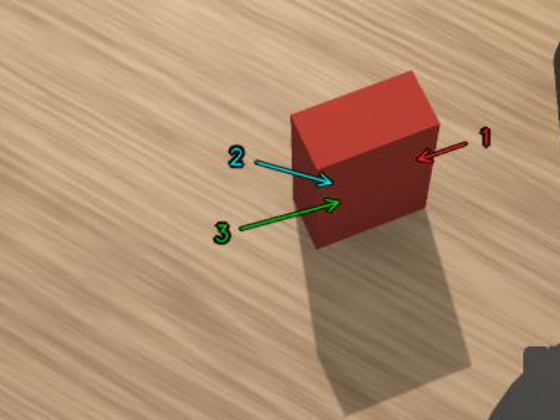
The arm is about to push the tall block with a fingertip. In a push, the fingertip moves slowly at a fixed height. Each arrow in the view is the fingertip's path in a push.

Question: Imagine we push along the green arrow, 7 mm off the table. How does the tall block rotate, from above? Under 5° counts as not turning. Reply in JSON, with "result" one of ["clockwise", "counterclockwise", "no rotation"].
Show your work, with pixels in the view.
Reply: The push goes from [241, 228] to [338, 202].
In the view, it goes mostly right.
The center of mass is at [361, 164]. Projected to the push's height, it's at [359, 197].
The push's line passes through the center of mass.
Pushing right, through the center of mass, slides it with almost no turn.
Answer: {"result": "no rotation"}
